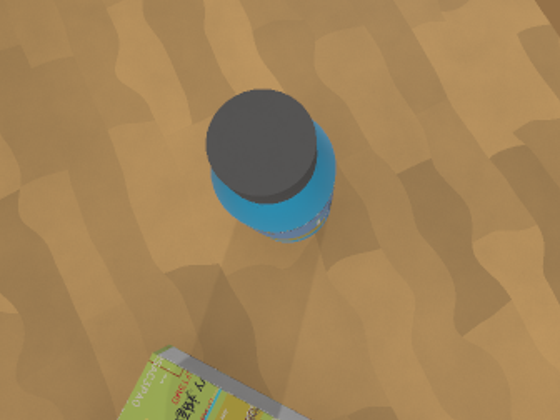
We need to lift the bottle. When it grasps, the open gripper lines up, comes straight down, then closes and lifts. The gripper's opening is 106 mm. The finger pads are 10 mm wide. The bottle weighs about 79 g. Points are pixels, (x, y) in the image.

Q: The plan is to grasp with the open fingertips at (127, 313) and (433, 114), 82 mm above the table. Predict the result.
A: It slips out as the fingers close.
